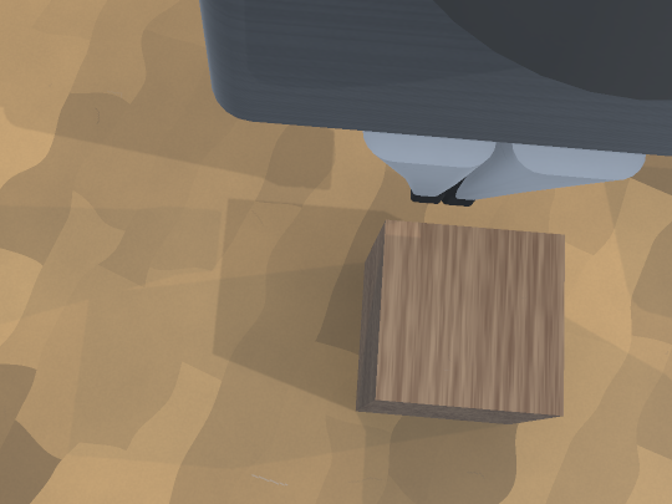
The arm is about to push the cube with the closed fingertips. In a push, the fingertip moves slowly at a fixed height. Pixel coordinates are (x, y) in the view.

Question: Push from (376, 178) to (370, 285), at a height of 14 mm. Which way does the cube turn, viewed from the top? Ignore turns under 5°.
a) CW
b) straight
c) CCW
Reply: c
